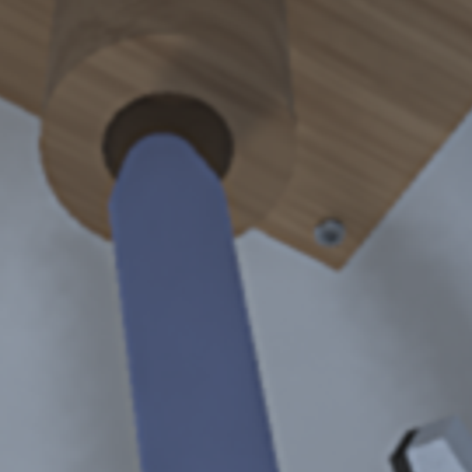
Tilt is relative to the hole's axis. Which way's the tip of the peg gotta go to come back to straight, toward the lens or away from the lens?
Away

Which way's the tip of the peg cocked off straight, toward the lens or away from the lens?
Toward

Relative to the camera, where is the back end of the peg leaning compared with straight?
Away from the camera

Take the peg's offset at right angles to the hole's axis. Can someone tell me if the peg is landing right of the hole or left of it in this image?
It's landing left of it.

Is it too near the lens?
No

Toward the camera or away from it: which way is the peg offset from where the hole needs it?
Away

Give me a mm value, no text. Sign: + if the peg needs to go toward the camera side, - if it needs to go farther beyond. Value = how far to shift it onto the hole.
0.7

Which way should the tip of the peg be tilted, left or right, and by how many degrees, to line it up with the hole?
Right, 6.2 degrees
